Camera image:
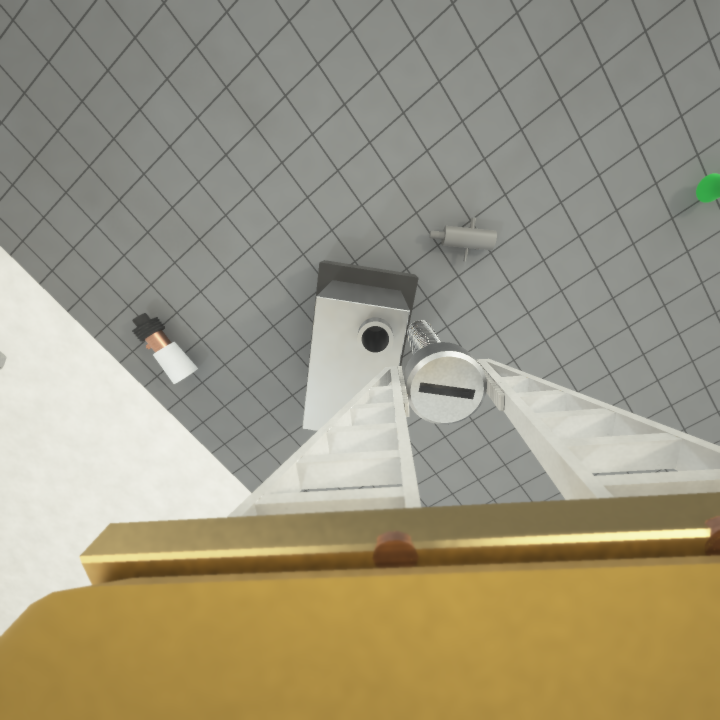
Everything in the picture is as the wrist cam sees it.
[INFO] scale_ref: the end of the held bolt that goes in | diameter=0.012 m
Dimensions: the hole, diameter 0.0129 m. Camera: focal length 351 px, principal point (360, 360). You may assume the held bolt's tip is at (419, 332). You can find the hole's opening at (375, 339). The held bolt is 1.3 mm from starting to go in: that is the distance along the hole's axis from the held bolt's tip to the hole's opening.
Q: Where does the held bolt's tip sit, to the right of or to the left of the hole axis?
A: Right

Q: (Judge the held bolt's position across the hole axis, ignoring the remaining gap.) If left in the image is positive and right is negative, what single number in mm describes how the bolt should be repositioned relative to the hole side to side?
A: +20.6 mm

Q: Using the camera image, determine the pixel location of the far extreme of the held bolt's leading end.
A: (421, 343)

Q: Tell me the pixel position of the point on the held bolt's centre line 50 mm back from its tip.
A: (437, 371)

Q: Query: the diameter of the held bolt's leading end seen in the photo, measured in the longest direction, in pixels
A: 26 px

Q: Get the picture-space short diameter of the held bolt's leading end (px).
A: 24 px

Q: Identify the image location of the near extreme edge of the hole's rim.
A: (372, 326)

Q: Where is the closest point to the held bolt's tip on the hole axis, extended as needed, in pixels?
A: (375, 340)

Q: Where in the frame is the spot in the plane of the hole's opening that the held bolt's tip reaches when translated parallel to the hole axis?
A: (419, 331)

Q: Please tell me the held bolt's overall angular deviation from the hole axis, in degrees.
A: 0°
